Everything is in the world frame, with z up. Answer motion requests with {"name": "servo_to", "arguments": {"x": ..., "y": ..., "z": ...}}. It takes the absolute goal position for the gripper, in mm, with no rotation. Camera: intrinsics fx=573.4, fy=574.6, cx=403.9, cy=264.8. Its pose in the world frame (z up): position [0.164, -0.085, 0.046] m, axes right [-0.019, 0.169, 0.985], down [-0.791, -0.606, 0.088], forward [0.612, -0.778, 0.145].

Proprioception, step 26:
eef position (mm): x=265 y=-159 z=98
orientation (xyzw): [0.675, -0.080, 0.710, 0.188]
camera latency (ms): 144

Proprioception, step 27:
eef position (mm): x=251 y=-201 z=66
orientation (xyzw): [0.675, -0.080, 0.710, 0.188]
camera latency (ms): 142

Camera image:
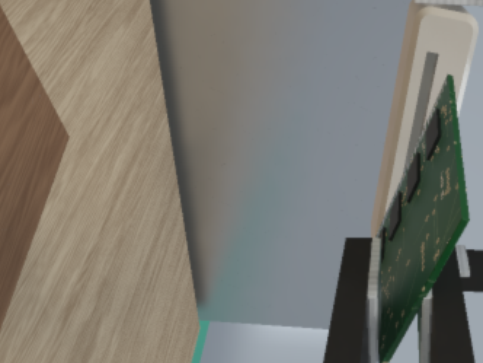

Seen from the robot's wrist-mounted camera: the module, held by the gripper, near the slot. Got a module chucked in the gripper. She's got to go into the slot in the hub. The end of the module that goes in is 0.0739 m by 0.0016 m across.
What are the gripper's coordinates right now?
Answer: x=251 y=-201 z=66
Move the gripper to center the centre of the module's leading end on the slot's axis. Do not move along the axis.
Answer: {"name": "servo_to", "arguments": {"x": 251, "y": -202, "z": 69}}
